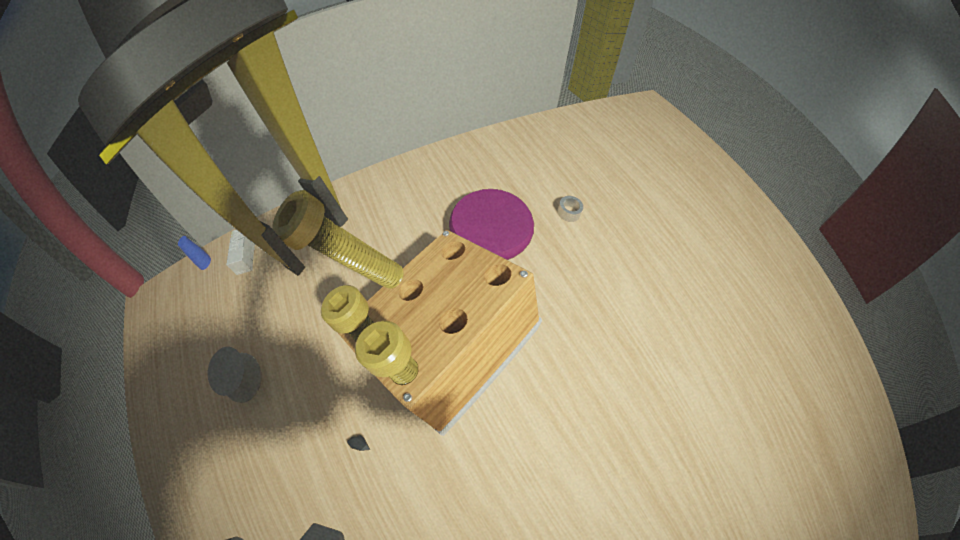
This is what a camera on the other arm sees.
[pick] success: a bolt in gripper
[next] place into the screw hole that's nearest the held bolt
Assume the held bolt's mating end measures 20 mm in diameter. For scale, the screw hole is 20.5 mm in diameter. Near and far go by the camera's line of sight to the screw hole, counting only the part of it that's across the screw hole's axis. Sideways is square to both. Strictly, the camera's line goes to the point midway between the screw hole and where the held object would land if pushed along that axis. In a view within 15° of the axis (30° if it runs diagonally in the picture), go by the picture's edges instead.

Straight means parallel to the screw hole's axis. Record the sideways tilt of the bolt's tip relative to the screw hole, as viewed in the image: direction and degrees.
Right, 19.0°
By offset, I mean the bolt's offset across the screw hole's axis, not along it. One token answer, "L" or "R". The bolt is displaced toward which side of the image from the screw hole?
L
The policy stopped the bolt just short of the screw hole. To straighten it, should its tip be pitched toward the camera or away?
Its tip should be pitched toward the camera.
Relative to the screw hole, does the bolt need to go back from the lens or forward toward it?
Forward toward the lens, 5 mm.
